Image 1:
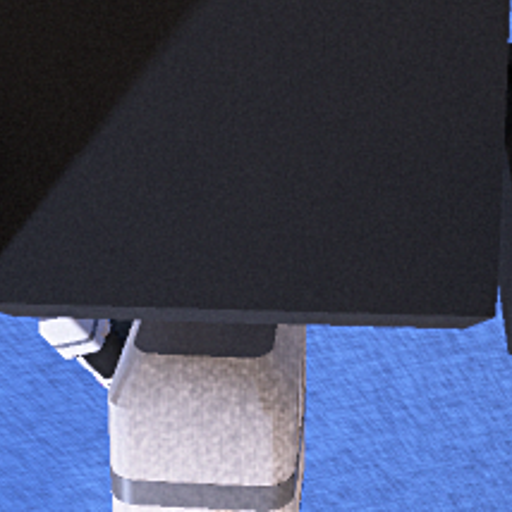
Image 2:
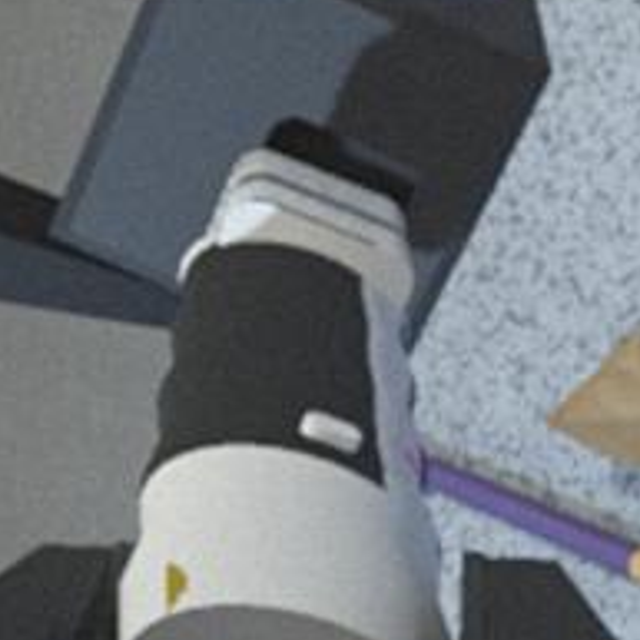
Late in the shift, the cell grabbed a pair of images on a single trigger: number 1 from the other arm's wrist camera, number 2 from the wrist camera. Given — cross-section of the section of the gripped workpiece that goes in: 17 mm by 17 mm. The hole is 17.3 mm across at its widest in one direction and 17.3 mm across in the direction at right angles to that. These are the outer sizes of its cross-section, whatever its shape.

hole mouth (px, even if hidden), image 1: (218, 201)
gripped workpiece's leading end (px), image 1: (211, 315)
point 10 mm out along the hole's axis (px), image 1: (217, 301)
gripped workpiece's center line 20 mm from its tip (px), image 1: (213, 494)
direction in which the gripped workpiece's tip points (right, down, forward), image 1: [0.02, -0.96, -0.28]
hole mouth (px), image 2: (322, 218)
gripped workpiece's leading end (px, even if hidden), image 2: (295, 241)
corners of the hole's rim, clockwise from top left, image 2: (280, 106), (434, 179), (363, 324), (213, 255)
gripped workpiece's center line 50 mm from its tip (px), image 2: (293, 454)
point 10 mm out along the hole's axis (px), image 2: (314, 243)
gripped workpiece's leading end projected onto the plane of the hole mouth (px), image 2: (305, 214)
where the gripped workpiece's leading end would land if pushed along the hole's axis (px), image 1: (211, 208)
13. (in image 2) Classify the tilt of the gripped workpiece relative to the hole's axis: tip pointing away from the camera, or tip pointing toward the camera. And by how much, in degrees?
toward, 1°
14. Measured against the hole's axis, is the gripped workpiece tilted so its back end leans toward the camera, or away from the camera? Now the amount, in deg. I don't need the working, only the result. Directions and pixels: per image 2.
away, 1°
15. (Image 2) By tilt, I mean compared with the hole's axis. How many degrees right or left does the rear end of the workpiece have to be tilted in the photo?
6° left.
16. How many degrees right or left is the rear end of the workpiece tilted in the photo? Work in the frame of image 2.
6° right.
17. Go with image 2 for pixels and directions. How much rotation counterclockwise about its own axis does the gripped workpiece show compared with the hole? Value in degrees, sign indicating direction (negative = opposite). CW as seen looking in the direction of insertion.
2
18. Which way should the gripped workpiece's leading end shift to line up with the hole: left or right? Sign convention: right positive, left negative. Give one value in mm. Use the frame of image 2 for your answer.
1.8
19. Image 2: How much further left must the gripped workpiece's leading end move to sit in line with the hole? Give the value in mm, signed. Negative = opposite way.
-1.8
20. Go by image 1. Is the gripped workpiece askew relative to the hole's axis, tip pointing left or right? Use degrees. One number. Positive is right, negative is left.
-1
